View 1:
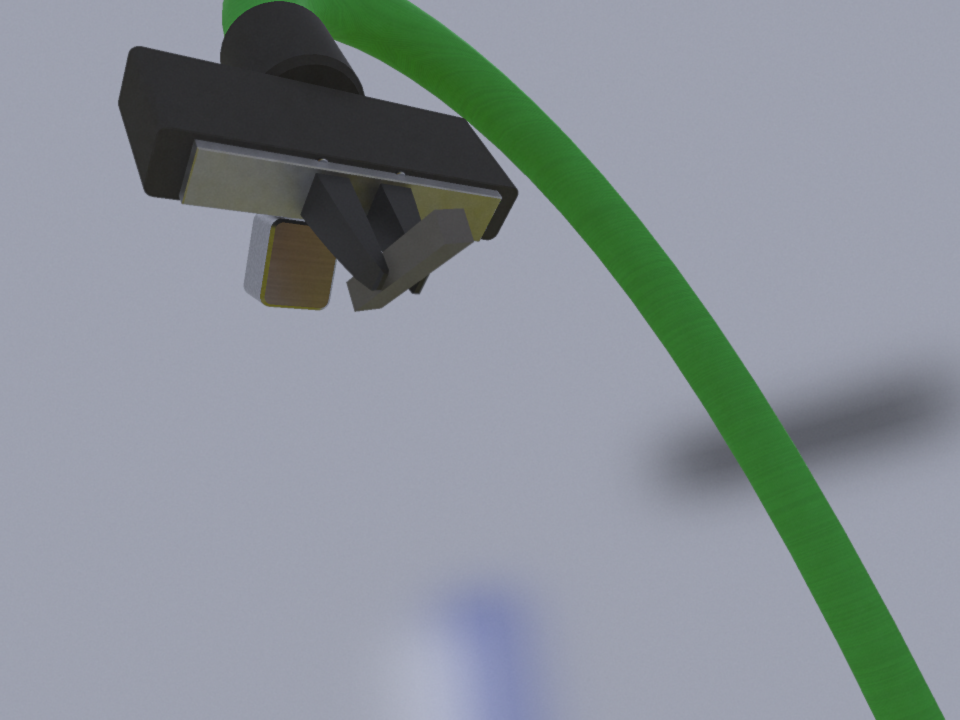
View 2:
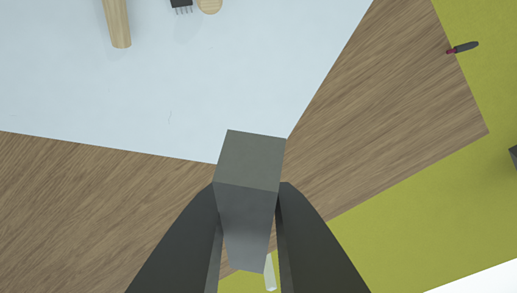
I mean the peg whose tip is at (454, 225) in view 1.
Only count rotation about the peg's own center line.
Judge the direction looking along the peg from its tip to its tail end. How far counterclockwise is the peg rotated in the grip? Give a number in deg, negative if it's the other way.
10.2
